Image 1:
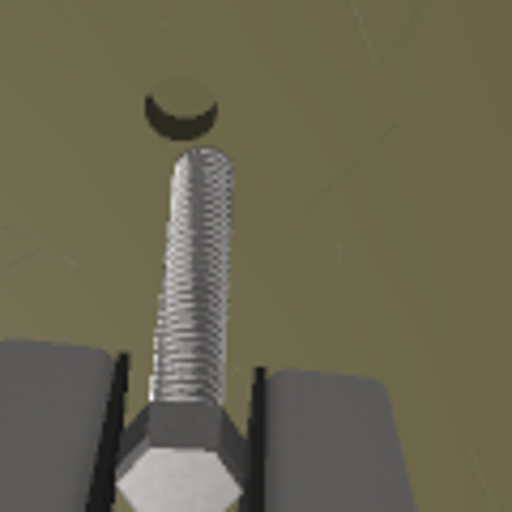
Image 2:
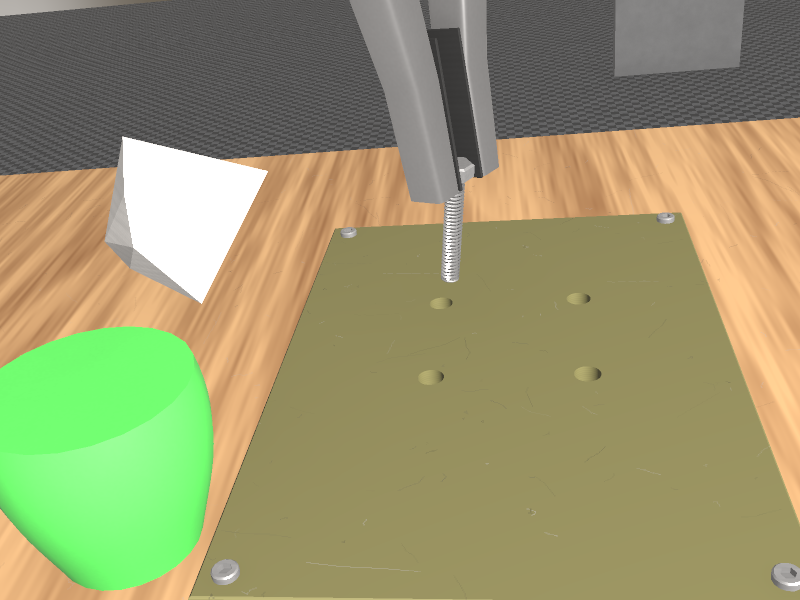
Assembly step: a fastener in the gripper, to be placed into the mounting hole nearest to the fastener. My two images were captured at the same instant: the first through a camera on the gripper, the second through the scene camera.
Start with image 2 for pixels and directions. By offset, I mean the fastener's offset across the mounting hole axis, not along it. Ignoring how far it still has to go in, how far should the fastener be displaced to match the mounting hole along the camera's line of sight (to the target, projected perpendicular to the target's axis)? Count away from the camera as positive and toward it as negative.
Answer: -1 mm
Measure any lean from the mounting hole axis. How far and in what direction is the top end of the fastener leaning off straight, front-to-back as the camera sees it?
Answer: 4° toward the camera
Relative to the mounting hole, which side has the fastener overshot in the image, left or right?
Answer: Right
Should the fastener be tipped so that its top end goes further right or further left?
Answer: left
